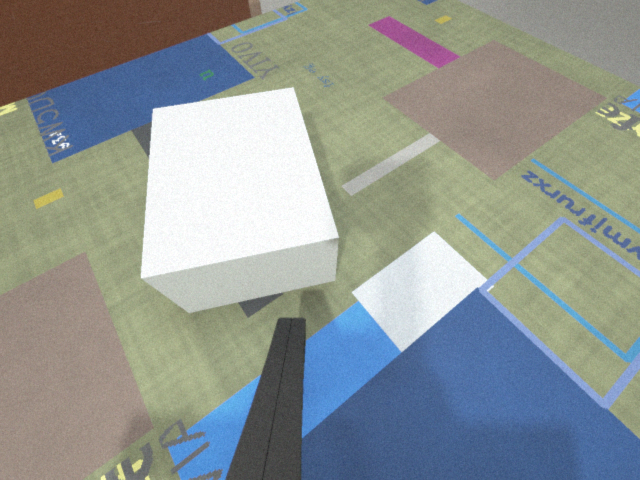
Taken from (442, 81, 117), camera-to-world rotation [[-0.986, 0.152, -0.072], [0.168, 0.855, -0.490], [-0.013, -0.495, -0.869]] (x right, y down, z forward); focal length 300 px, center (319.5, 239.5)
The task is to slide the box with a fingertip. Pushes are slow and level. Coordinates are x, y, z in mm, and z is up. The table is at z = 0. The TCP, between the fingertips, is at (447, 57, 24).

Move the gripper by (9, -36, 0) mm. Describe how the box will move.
It slides along with almost no turn.
